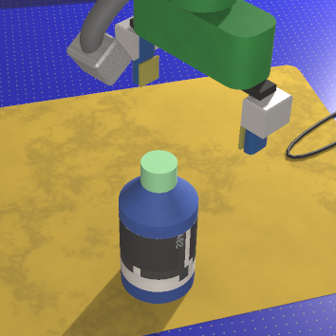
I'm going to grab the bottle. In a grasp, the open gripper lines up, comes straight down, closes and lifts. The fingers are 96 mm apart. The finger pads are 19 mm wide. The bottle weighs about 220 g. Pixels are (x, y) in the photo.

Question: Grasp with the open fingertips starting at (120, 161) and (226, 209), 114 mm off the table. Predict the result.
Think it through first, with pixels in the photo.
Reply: Way in: clear.
The fingers overlap it by 13 mm from their tips.
Width at the pads: 29 mm
Once gripped, the pads press on it head-on.
Weight: about 220 g
Center of mass: (158, 232), 4 mm horizontally from the middle of where it's gripped
The pads can hold that.
Answer: It's held firmly, and lifts cleanly.
